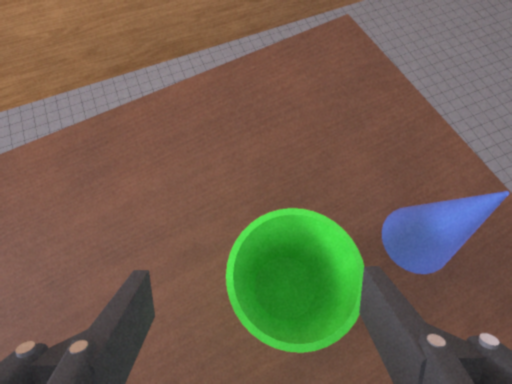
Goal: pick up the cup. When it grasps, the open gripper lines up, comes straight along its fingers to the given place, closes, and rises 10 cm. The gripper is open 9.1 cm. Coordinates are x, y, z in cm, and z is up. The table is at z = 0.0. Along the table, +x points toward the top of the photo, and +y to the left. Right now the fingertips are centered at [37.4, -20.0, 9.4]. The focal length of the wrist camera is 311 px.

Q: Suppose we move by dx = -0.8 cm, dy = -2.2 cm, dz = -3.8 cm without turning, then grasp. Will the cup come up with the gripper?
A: Yes.

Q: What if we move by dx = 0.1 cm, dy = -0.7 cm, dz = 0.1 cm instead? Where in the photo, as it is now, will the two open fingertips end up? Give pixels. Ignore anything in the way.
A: [169, 292] and [378, 288]

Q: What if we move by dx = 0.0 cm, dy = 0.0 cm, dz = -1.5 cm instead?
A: [161, 296] and [351, 293]
